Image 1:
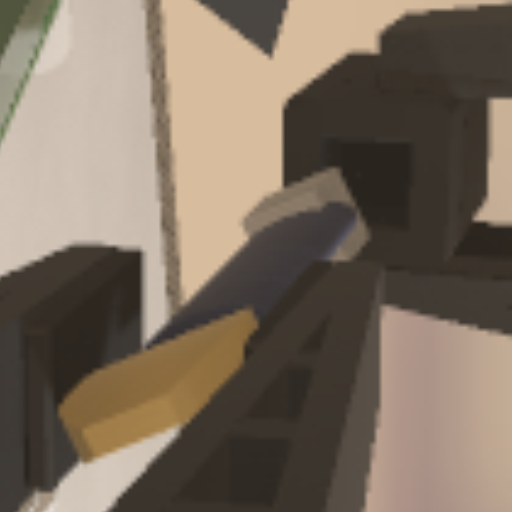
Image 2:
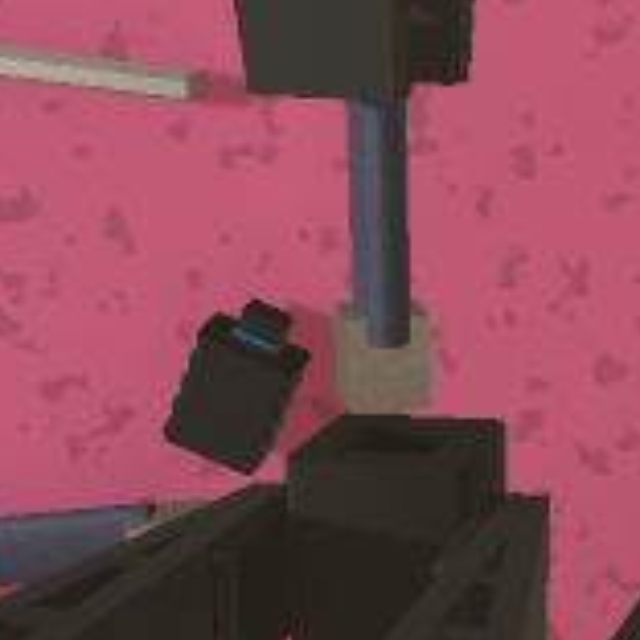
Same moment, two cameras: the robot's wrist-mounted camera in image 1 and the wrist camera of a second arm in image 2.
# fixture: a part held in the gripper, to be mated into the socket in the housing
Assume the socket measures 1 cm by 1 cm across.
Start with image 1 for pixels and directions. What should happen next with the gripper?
Turn the part 26° clockwise, as seen from its tail end. Shift the part 4.8 mm right and 3.0 mm toward the top of the picture. Then guide it straight in.
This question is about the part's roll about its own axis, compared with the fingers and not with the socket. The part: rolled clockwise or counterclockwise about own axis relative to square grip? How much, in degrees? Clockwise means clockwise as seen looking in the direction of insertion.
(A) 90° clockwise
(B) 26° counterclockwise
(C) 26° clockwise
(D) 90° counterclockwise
B
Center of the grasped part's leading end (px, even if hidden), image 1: (319, 214)
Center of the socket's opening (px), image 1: (365, 183)
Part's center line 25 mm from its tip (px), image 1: (258, 283)
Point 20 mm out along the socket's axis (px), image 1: (319, 232)
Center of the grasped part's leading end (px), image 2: (384, 401)
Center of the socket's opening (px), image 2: (400, 439)
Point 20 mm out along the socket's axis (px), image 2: (397, 264)
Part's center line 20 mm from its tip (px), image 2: (379, 230)
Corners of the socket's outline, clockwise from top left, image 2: (341, 449), (370, 425), (456, 429), (433, 453)
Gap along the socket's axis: 3.0 mm
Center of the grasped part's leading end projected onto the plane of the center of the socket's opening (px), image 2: (384, 426)
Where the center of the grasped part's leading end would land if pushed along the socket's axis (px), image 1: (326, 207)
